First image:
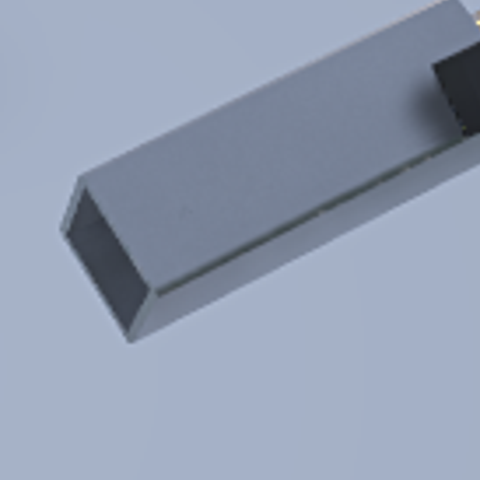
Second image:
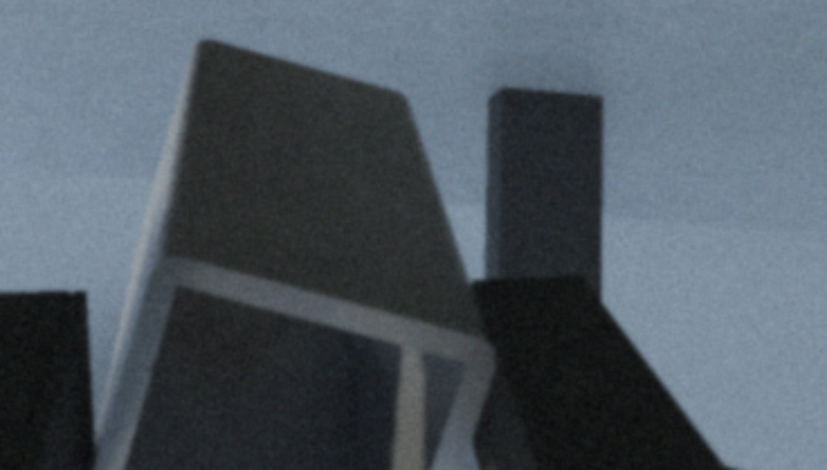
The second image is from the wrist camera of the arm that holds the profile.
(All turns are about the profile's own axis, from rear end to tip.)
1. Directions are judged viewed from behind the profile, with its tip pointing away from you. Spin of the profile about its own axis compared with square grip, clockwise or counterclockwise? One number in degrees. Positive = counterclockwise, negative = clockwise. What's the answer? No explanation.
-18
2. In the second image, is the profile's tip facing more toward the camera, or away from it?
away
